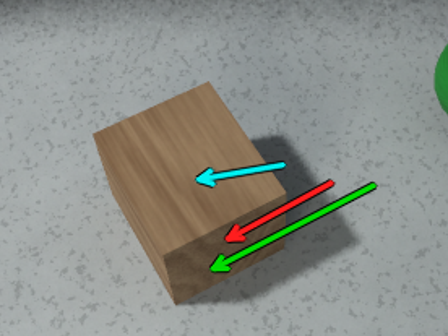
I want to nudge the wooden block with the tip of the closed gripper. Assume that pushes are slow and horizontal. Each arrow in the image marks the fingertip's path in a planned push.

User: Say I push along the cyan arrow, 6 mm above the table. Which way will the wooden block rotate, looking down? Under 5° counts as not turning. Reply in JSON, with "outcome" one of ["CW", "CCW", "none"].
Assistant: {"outcome": "CCW"}
